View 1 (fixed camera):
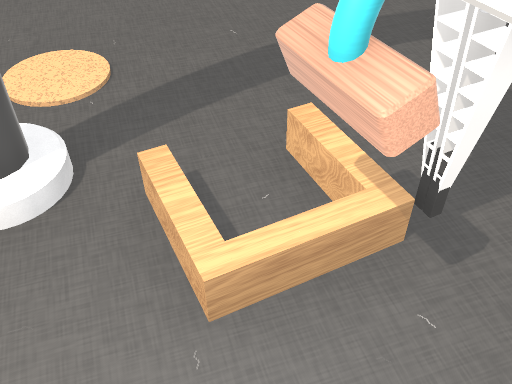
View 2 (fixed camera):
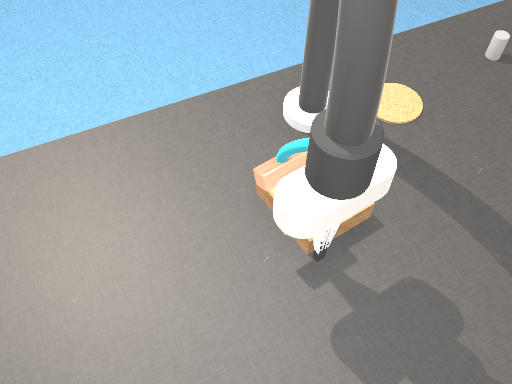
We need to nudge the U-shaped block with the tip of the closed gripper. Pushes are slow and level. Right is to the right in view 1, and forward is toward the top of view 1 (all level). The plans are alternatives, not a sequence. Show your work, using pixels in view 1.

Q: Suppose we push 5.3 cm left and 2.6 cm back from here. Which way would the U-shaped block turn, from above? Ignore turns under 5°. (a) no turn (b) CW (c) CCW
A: Center of mass: (278, 209)
Path: (427, 208) to (342, 242)
Looking along the push, its line passes 3.7 cm left of the center of mass.
Pushing on the left turns it clockwise.
Answer: b

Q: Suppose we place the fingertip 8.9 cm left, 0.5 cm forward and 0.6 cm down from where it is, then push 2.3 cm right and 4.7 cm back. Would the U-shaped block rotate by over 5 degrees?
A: Center of mass: (278, 209)
Path: (274, 211) to (320, 274)
Looking along the push, its line passes 0.1 cm left of the center of mass.
That leaves almost no lever to turn it.
Answer: No.
